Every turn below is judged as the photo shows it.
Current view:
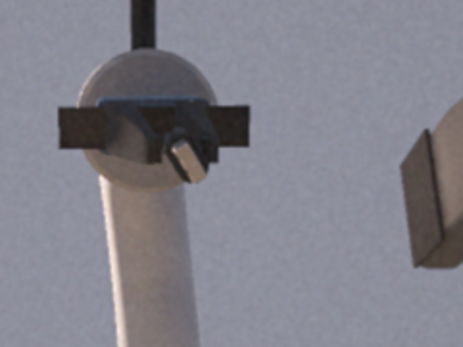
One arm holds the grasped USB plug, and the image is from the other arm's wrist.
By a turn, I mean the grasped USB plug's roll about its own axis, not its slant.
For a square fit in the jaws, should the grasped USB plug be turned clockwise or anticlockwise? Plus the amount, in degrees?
Clockwise, 31°

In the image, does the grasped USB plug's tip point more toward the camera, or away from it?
Toward
